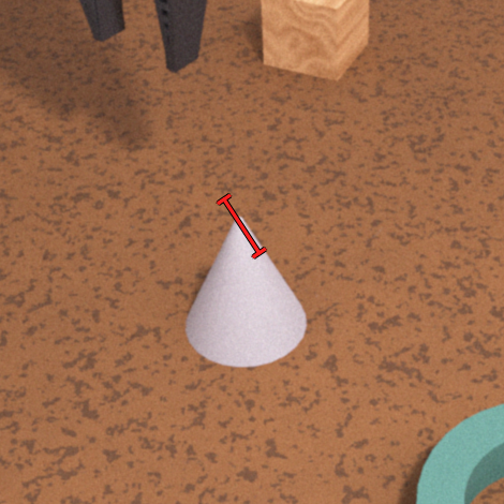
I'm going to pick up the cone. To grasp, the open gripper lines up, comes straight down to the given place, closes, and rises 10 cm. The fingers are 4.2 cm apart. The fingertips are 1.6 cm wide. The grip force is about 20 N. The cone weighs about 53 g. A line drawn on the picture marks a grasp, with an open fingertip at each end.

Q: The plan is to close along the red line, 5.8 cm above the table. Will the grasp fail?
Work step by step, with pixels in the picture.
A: Open fingertips: [224, 199] and [259, 252]
Way in: clear.
The fingers overlap it by 0.5 cm from their tips.
Width at the pads: 0.6 cm
Once gripped, the pads press on it about 25° from head-on.
Weight: about 53 g
Center of mass: [244, 297], 0.0 cm horizontally from the middle of where it's gripped
The pads can hold that.
Answer: No
